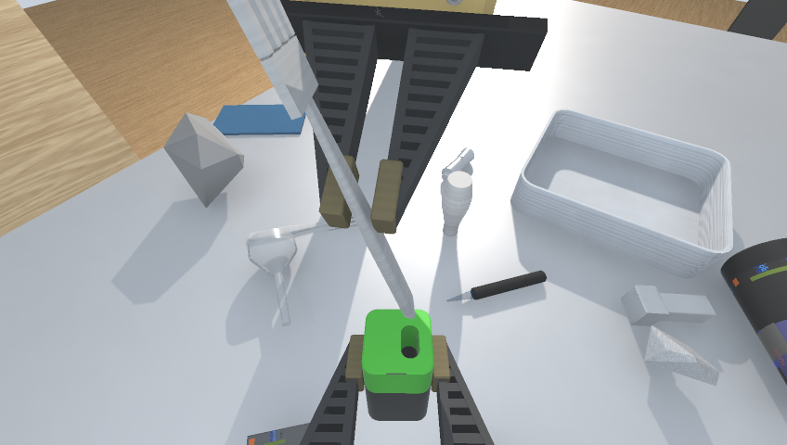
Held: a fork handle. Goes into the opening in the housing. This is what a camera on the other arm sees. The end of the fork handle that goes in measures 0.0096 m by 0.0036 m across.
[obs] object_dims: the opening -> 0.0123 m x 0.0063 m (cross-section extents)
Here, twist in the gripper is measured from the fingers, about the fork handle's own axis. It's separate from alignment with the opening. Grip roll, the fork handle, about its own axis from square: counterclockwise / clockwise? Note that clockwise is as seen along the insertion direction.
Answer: counterclockwise
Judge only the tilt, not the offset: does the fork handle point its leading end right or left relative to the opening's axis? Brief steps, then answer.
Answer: Leading end at (411, 311)
50 mm back along its center line: (352, 193)
If it were straight, that would be at (417, 185)
The difference has a component of 65.2 px left
At about 4.19 px/mm, that's 65.2 / 4.19 = 15.6 mm
Its tail end leans asin(15.6 / 50) = 18° that way, so its leading end points right
So: right
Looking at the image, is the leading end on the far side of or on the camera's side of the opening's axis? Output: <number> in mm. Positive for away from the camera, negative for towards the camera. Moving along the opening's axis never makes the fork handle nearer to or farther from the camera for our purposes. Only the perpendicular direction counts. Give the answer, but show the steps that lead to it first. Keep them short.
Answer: Leading end at (411, 311), opening at (410, 341)
Gap along the axis ≈ 9.7 mm
Pushed straight in, it lands at (410, 328)
Its miss has a component of 13.1 px away from the camera
Scale that way ≈ 2.6 px/mm
Offset = 13.1 / 2.6 = 5.0 mm
So: 5.0
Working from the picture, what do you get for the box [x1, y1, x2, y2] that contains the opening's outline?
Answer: [400, 325, 419, 358]
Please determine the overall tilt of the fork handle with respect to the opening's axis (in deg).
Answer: 18 deg
